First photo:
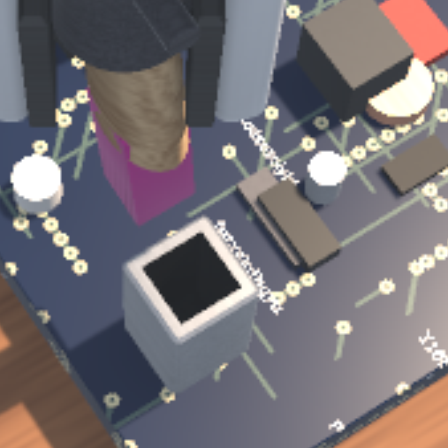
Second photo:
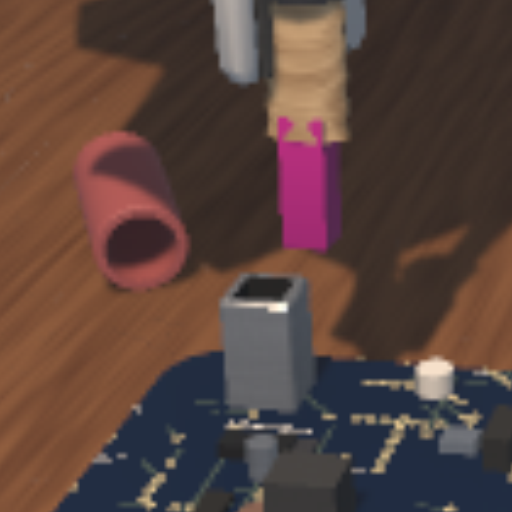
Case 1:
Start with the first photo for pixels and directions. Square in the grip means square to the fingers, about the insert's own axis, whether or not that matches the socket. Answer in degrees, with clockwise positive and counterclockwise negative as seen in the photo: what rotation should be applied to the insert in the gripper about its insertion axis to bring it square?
+31°
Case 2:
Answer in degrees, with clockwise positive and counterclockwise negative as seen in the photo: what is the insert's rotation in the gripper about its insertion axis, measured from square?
-31°
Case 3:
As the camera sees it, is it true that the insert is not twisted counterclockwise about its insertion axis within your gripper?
No
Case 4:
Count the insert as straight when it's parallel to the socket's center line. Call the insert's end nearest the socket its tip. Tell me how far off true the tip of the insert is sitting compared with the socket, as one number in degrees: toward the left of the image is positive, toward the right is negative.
-4°
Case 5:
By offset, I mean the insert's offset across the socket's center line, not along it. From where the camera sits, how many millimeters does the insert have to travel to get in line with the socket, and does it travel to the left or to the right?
4.2 mm, to the right
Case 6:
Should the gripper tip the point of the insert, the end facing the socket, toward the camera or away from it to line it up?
Toward the camera
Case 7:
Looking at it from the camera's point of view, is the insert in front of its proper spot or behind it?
behind
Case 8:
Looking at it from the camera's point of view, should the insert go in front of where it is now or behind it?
front
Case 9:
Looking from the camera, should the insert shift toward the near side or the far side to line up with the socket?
Near side
